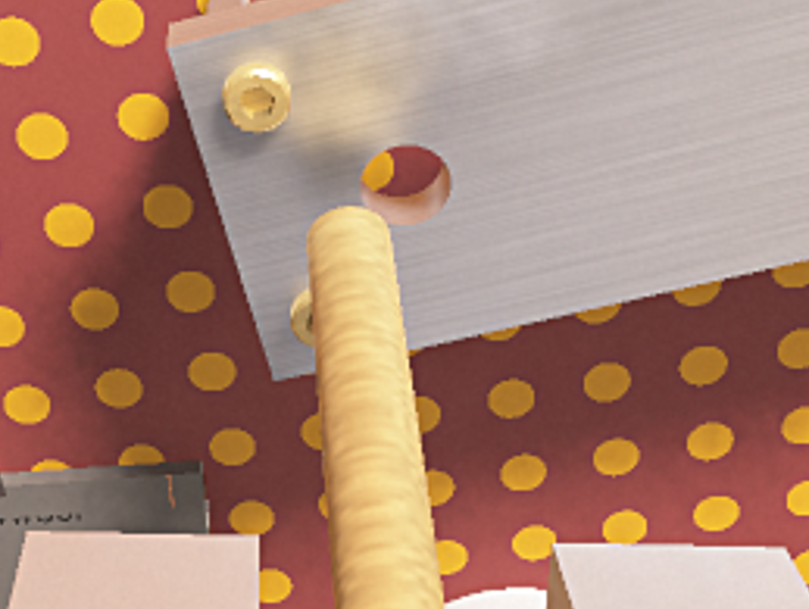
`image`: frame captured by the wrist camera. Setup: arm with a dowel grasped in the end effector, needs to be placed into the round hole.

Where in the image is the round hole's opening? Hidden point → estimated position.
[405, 185]
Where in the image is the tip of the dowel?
[348, 240]
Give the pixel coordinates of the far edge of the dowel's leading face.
[354, 271]
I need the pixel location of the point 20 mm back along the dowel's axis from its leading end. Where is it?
[369, 431]
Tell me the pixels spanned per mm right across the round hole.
12.8
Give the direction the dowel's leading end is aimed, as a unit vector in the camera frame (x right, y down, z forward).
[-0.01, -0.60, 0.80]
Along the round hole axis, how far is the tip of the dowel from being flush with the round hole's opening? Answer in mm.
6 mm
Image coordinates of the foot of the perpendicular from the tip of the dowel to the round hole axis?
[413, 224]
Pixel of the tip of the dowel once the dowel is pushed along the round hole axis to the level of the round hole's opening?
[343, 200]
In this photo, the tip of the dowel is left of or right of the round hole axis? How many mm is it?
5 mm left
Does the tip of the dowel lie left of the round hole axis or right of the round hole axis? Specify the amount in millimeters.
5 mm left
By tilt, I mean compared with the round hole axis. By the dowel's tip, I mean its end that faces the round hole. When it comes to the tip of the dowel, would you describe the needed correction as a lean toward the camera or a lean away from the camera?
Away
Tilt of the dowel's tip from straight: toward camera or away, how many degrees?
Toward, 9°
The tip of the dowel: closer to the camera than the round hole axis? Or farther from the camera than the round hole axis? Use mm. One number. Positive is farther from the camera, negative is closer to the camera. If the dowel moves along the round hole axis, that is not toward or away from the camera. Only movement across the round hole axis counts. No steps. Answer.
0
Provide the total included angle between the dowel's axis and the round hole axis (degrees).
9
